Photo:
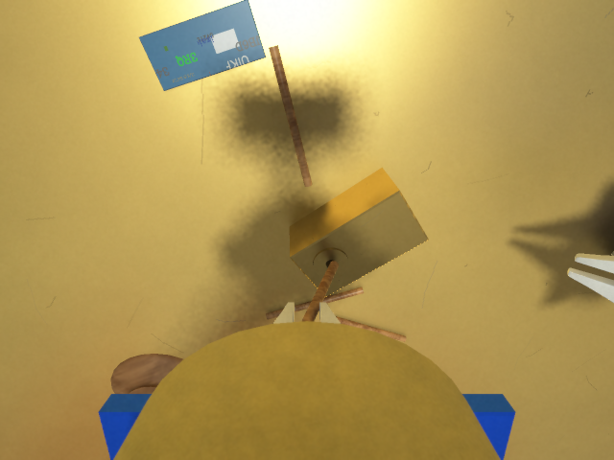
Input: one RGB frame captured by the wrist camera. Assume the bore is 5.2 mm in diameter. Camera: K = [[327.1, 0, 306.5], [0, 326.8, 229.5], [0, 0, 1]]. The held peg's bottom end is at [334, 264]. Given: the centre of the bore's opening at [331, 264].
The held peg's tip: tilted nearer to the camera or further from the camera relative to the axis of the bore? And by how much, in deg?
Further, 8 degrees
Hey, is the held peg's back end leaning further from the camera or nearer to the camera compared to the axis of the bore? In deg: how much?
Nearer, 8 degrees
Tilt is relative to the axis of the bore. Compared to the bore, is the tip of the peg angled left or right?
Right.
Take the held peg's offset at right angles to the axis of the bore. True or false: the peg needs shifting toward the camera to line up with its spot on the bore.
False
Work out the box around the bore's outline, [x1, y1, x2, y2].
[325, 260, 336, 268]
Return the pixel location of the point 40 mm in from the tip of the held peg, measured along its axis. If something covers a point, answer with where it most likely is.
[310, 316]
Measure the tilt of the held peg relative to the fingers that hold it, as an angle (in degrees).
19 degrees
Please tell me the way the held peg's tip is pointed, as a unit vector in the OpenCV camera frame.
[0.31, -0.41, 0.86]
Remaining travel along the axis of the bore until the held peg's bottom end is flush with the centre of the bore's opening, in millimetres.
3.1 mm
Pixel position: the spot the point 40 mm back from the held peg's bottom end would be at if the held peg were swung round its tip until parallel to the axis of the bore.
[346, 324]
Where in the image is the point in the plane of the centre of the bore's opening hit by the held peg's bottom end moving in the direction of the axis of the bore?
[333, 261]
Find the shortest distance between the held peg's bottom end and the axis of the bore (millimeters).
2.3 mm
